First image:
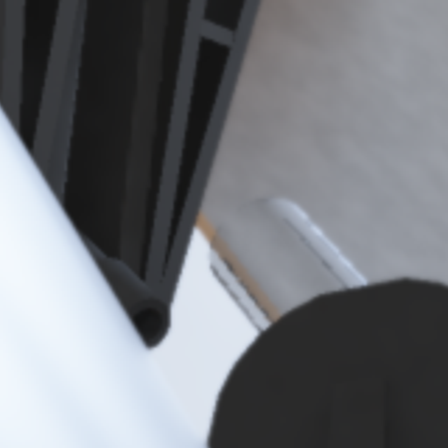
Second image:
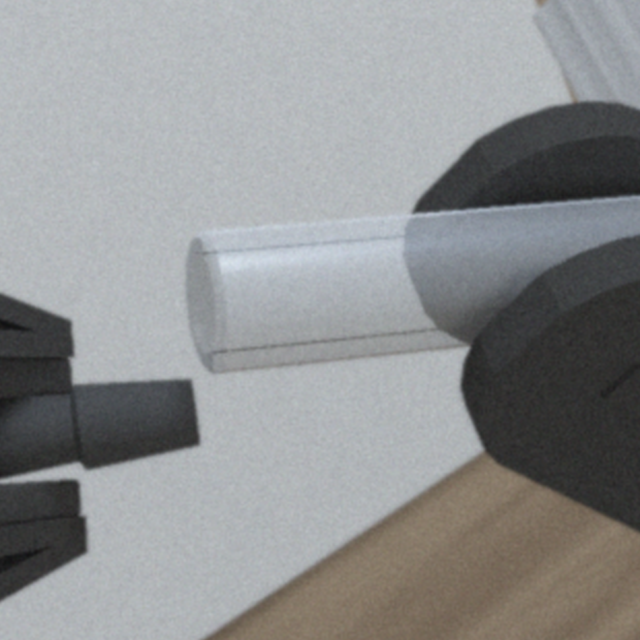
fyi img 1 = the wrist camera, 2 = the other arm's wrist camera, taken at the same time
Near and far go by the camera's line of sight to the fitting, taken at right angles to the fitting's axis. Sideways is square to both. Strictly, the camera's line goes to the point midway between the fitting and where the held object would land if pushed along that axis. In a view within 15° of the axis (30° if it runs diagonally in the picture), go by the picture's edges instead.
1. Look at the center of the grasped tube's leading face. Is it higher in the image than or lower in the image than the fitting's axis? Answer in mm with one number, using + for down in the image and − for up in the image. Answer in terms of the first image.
-9.5

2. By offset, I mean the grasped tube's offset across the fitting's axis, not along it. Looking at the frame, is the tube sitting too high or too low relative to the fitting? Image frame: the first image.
Too high

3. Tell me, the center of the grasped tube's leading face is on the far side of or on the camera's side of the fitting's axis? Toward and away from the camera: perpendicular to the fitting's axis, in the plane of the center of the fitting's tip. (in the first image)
Far side

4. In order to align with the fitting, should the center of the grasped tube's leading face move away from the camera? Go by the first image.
No
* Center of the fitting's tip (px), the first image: (145, 325)
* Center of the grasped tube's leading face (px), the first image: (257, 243)
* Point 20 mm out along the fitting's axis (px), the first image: (299, 446)
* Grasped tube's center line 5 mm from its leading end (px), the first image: (287, 278)
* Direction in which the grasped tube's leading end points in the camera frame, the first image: [-0.50, -0.52, 0.69]
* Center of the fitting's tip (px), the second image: (196, 412)
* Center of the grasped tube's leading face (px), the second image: (202, 303)
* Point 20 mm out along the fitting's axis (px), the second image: (517, 368)
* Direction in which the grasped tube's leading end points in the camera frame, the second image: [-0.95, 0.11, -0.30]
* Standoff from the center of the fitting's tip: 0.9 mm
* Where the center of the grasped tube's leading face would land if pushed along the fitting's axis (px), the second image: (186, 305)
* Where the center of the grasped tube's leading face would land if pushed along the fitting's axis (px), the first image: (250, 239)

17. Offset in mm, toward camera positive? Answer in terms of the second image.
7.9 mm

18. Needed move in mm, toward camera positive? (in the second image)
-7.9 mm
